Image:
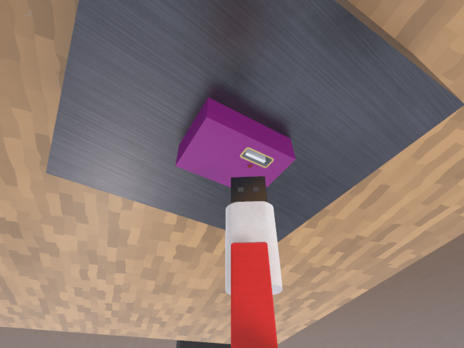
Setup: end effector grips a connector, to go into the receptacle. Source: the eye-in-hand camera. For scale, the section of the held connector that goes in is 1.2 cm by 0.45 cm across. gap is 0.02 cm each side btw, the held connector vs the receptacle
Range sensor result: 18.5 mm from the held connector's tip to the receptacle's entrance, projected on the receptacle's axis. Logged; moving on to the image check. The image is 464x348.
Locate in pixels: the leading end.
(247, 180)

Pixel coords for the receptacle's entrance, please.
(257, 157)

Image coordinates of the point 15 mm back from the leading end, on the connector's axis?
(249, 216)

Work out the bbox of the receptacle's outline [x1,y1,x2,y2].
[241, 148, 272, 166]

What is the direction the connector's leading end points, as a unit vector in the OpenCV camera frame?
[0.00, -0.78, 0.63]

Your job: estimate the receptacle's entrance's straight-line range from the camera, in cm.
12.1 cm

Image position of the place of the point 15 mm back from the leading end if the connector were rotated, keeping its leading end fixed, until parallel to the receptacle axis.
(250, 214)

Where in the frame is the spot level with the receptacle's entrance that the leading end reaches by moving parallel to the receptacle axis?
(245, 146)

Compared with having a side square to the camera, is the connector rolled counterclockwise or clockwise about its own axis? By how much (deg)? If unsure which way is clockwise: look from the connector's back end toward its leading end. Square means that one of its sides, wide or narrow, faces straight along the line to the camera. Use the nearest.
2° clockwise

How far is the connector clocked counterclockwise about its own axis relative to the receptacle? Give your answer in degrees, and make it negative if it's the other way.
34

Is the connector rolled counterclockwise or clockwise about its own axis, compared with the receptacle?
counterclockwise

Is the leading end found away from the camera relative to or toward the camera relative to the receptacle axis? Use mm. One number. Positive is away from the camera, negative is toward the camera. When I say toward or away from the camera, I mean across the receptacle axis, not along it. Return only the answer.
-7.0

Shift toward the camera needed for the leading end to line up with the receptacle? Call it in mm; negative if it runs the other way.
-7.0

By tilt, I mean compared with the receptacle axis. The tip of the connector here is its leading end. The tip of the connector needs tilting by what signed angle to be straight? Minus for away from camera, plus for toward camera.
-4°

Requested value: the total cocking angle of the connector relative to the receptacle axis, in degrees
4
